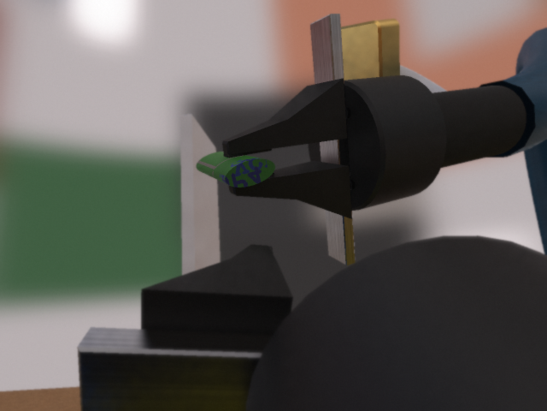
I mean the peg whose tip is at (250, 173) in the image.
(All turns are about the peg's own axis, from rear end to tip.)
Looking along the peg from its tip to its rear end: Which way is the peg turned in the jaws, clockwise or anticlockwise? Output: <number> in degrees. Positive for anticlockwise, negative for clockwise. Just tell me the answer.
6

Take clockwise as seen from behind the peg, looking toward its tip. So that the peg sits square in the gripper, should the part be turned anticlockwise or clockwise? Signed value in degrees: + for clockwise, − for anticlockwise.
-6

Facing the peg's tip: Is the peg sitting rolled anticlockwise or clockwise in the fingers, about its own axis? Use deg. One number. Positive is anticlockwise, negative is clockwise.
6

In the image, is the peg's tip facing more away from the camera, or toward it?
toward
